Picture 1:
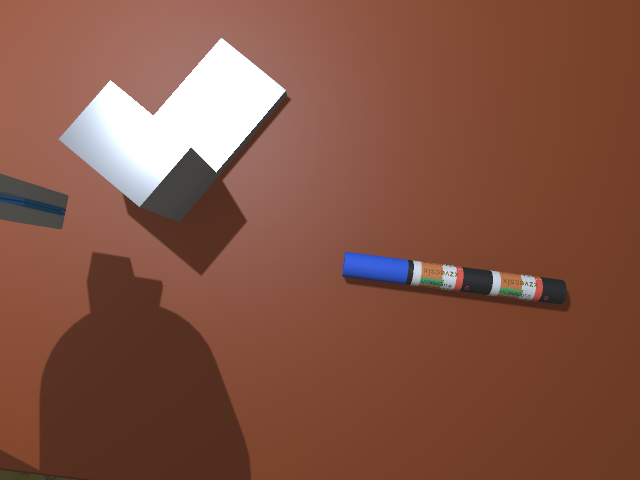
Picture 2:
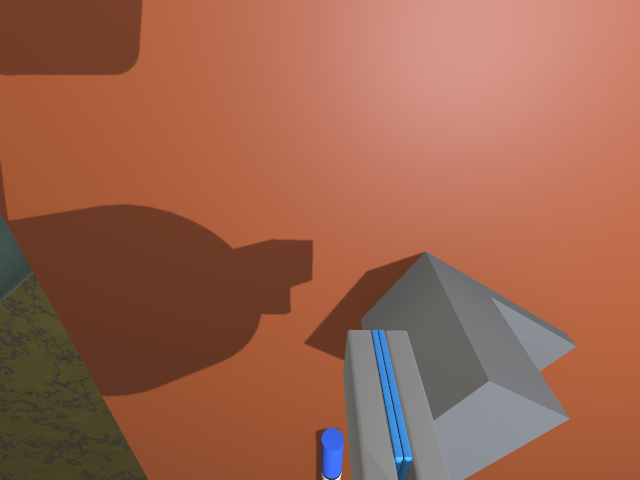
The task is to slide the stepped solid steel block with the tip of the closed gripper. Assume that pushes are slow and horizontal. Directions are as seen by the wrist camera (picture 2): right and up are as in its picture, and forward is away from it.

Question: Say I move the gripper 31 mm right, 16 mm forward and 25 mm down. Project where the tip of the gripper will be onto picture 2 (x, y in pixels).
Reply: (450, 406)

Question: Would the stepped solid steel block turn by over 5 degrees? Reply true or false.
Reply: false

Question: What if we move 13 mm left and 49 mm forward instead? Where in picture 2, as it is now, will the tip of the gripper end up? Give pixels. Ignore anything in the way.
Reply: (330, 318)

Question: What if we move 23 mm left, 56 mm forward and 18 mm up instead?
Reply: (309, 278)
